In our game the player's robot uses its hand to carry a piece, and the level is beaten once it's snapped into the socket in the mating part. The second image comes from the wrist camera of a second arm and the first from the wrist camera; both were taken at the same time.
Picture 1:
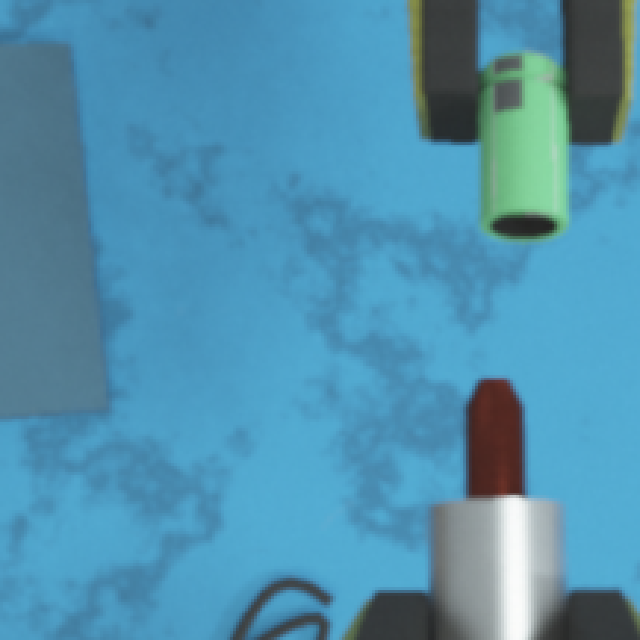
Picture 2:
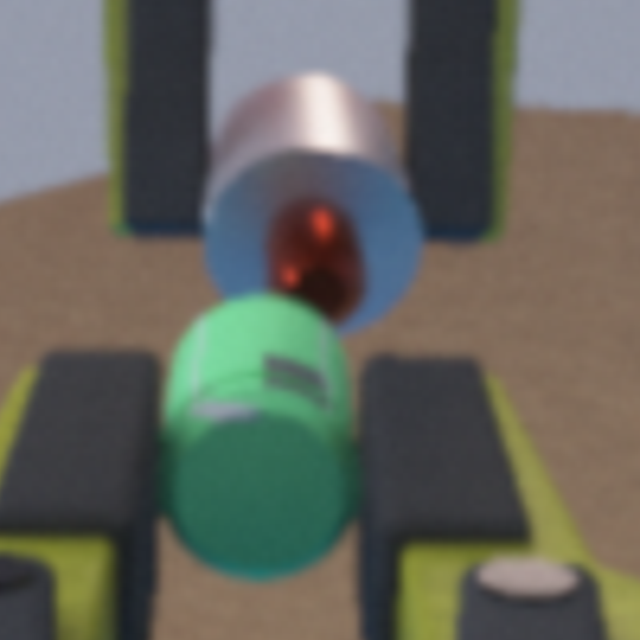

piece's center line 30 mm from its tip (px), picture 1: x=497, y=588
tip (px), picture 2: x=318, y=294
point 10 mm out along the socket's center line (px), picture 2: x=261, y=347
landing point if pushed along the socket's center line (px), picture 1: x=492, y=224
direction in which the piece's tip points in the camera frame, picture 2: [0.01, 0.24, -0.97]
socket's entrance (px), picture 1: x=524, y=226
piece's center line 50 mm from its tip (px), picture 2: x=304, y=173
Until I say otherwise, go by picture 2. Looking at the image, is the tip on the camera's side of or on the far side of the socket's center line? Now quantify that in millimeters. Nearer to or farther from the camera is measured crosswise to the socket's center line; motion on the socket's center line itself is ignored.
camera's side, 0.7 mm
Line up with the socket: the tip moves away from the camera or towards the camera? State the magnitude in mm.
away, 0.7 mm
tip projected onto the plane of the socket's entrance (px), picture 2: x=324, y=372
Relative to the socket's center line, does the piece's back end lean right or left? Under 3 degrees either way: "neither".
neither
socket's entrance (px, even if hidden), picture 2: x=260, y=384
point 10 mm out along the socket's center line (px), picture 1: x=524, y=292
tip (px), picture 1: x=494, y=380
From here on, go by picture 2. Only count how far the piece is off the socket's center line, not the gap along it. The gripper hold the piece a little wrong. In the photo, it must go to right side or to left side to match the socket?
Left side
